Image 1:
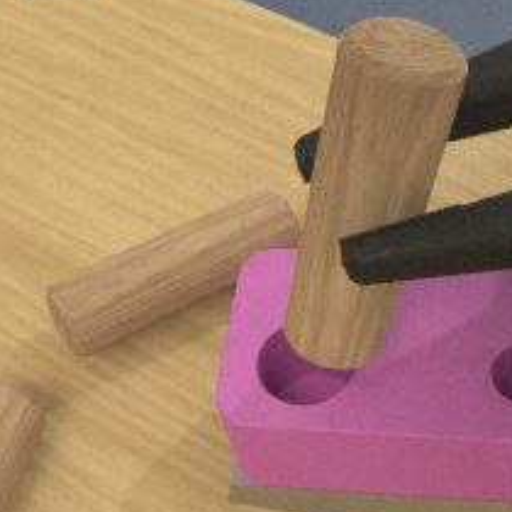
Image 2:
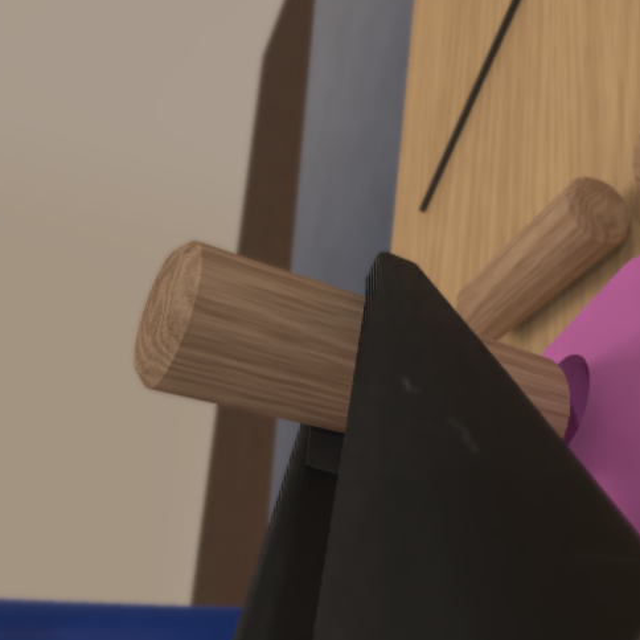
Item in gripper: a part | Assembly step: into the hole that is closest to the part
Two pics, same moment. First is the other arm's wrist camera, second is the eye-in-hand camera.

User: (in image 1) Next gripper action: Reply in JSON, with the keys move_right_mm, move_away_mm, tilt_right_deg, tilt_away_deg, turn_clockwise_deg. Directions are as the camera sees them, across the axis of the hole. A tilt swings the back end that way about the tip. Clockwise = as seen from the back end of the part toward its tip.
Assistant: {"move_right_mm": -7.4, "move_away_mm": -1.2, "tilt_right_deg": -15, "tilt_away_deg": -7, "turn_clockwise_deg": 0}
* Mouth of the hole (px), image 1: x=306, y=362
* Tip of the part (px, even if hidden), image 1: x=332, y=336
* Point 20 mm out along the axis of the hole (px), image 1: x=297, y=314
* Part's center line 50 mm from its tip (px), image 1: x=375, y=168
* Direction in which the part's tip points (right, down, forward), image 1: [-0.12, 0.60, 0.79]
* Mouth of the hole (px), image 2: x=559, y=406
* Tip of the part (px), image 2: x=535, y=415
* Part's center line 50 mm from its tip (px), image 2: x=324, y=356
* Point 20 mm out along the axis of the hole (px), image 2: x=478, y=376
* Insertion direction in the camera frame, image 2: [0.90, 0.36, 0.24]
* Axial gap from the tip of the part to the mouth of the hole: 7.5 mm
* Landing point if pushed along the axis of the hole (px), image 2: x=566, y=426
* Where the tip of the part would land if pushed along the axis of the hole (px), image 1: x=335, y=353

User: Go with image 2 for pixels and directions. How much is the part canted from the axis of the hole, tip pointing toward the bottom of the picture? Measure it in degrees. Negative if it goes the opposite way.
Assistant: -3

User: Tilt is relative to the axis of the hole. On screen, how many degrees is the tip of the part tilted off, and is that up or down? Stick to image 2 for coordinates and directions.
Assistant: 3°, up
